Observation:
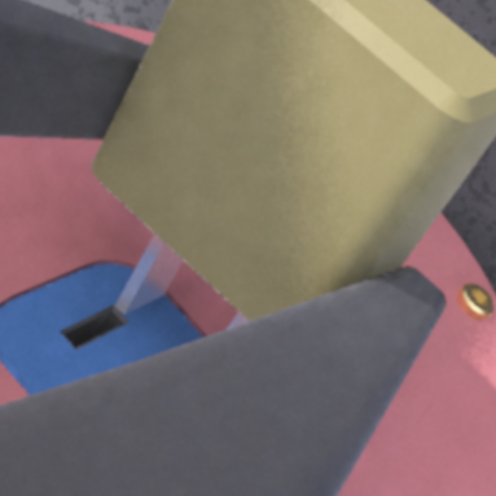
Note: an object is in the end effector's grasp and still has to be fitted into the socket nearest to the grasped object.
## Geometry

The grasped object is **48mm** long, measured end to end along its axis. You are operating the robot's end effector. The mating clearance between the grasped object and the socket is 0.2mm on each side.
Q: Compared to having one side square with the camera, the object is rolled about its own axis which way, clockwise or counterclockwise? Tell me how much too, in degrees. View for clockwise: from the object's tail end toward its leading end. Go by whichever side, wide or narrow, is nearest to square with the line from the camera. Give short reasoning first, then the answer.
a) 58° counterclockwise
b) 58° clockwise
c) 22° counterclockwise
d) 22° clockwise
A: Across its leading end, its midline runs from [134, 298] to [220, 380]
Square to the camera, that would run from [119, 309] to [232, 367]
So it's rolled about 22° clockwise
Answer: d
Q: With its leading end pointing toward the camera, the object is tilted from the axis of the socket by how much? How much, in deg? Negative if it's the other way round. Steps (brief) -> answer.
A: If it were straight, the object would be seen about 44° from end-on
It's seen about 47° from end-on
Its tail end leans 47 - 44 = 3° away from the camera, so its leading end points toward the camera
Answer: 3
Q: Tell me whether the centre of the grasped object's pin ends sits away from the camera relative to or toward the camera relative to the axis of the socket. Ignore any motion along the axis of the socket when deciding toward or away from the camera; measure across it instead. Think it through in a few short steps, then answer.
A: Leading end at [176, 338], socket at [133, 369]
Gap along the axis ≈ 1.0 mm
Pushed straight in, it lands at [173, 343]
Its miss has a component of 43.5 px away from the camera
Scale that way ≈ 7.11 px/mm
Offset = 43.5 / 7.11 = 6.1 mm
Answer: Away
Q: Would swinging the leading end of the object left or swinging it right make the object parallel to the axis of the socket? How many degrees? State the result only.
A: Left, 6°
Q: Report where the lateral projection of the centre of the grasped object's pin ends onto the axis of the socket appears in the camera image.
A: [137, 364]
